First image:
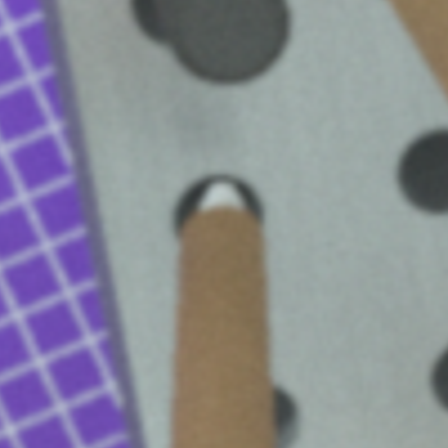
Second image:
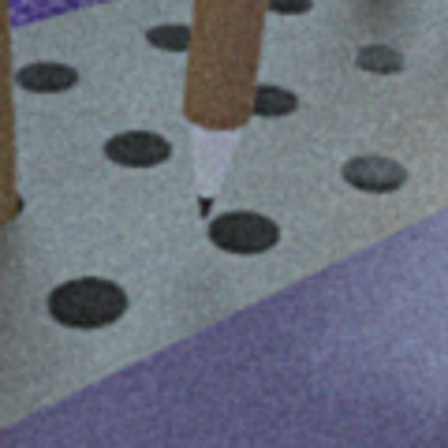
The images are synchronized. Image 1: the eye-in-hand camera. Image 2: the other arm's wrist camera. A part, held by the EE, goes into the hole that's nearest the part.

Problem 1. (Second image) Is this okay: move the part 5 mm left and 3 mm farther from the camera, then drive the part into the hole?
Not yet. That move goes the wrong way. Tilt the part's back end 3° left and 5° farther from the camera, pivoting on its leading end. Move the part 5 mm right and 3 mm farther from the camera. Then slide it straight in.
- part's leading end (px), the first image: (222, 178)
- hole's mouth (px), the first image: (218, 218)
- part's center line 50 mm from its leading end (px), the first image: (222, 426)
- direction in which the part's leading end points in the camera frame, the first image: [-0.03, -0.24, 0.97]
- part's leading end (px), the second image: (203, 216)
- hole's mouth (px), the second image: (243, 232)
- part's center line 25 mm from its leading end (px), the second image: (226, 42)
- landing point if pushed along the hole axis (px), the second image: (202, 245)
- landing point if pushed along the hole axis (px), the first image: (217, 163)
